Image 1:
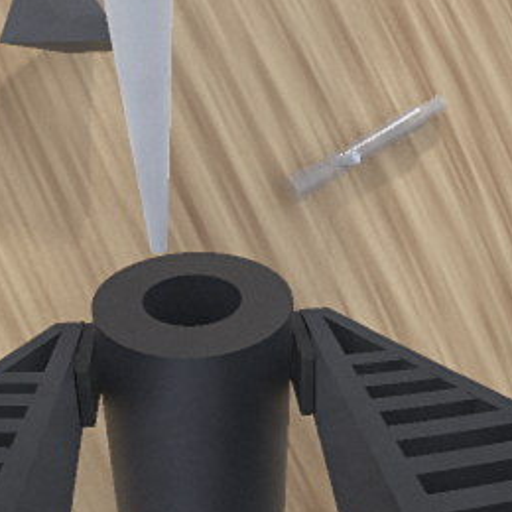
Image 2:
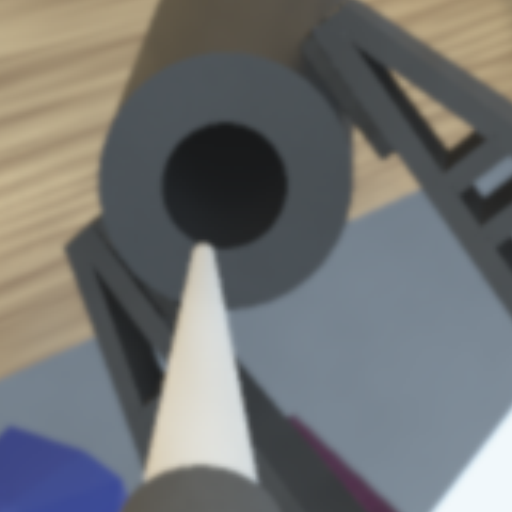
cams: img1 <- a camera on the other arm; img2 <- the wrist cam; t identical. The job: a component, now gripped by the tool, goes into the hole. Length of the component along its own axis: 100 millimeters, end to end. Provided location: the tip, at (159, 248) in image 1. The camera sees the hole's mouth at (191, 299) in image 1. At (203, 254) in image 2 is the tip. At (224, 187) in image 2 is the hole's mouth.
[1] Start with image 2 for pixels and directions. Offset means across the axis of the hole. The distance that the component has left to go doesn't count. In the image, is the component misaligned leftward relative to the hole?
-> Yes
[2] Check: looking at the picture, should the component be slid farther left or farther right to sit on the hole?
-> Farther right
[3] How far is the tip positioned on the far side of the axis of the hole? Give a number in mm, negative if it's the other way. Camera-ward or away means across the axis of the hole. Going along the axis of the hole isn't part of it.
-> 4.0
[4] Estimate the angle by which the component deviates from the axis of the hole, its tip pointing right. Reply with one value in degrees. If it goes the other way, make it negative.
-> -4
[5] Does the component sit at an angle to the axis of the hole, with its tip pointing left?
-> Yes
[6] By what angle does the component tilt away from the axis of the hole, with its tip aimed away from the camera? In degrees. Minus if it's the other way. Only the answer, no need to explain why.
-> -5
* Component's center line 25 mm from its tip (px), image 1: (142, 51)
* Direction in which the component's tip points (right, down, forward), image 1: [0.06, 0.91, 0.42]
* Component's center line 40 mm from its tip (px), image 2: (200, 473)
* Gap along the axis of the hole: 8.6 mm
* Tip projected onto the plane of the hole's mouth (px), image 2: (208, 224)
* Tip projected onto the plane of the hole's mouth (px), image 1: (163, 308)
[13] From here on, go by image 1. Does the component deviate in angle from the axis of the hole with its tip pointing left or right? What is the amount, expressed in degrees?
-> Right, 1°
